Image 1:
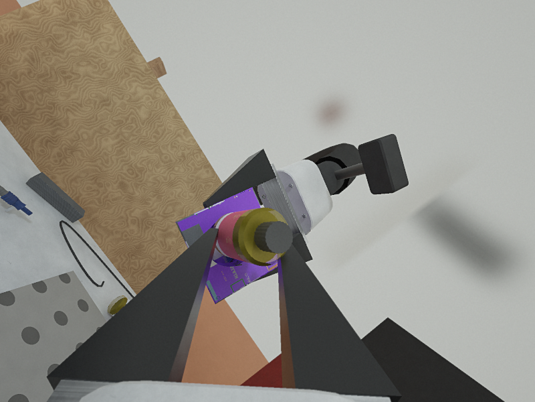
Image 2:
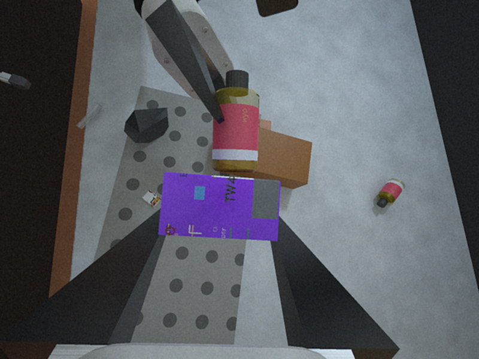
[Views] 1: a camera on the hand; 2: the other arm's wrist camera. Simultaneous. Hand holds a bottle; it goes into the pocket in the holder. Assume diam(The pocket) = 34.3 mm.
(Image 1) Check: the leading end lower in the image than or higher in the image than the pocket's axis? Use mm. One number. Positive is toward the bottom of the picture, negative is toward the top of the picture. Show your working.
Leading end at [232, 234], pocket at [230, 241]
Gap along the axis ≈ 6.0 mm
Pushed straight in, it lands at [230, 234]
Its miss has a component of 7.6 px toward the top of the picture
Scale that way ≈ 1.44 px/mm
Offset = 7.6 / 1.44 = 5.3 mm
Answer: -5.3

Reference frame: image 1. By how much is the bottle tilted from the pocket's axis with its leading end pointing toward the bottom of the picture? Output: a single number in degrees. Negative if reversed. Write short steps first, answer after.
Leading end at [232, 234]
50 mm back along its center line: [267, 236]
If it were straight, that would be at [253, 238]
The difference has a component of 2.0 px toward the top of the picture
At about 2.03 px/mm, that's 2.0 / 2.03 = 1.0 mm
Its rear end leans asin(1.0 / 50) = 1° that way, so its leading end points toward the bottom of the picture
Answer: 1

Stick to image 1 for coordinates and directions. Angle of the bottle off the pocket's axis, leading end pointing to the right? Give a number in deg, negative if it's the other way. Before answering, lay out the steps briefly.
Leading end at [232, 234]
50 mm back along its center line: [267, 236]
If it were straight, that would be at [253, 238]
The difference has a component of 14.4 px to the right
At about 1.92 px/mm, that's 14.4 / 1.92 = 7.5 mm
Its rear end leans asin(7.5 / 50) = 9° that way, so its leading end points to the left
Answer: -9

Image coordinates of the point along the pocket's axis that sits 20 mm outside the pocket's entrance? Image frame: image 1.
[236, 244]

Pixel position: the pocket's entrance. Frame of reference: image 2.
[226, 180]

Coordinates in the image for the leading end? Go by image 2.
[234, 171]

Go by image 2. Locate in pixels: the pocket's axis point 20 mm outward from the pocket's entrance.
[228, 150]

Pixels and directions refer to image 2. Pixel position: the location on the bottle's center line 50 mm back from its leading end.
[236, 93]

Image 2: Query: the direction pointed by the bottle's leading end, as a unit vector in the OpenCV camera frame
[-0.03, 1.00, 0.09]

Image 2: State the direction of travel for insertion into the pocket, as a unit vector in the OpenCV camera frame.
[-0.07, 1.00, -0.06]

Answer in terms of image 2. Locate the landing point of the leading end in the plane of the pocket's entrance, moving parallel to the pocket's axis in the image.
[233, 180]
